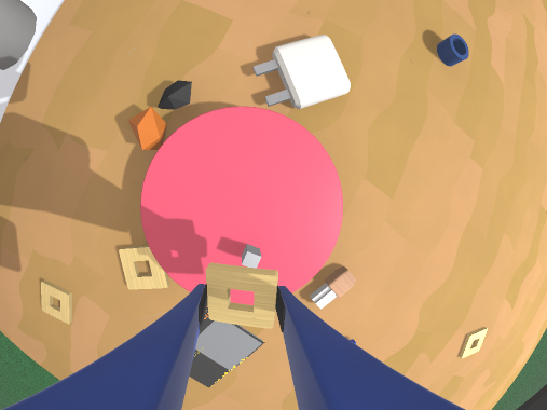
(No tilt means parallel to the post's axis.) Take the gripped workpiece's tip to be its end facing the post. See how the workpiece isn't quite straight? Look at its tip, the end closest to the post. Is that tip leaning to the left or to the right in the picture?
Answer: Right
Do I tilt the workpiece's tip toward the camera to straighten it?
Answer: No.
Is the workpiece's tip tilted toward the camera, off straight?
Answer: Yes.
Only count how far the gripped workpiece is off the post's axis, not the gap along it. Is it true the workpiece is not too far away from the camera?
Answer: No
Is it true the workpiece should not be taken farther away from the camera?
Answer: Yes
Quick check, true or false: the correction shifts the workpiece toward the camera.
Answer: True
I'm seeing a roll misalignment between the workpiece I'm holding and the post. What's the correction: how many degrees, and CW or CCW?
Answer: 20° CW
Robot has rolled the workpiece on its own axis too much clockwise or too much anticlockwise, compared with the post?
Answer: anticlockwise
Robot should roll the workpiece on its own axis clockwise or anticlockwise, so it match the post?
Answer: clockwise
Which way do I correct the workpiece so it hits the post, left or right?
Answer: right
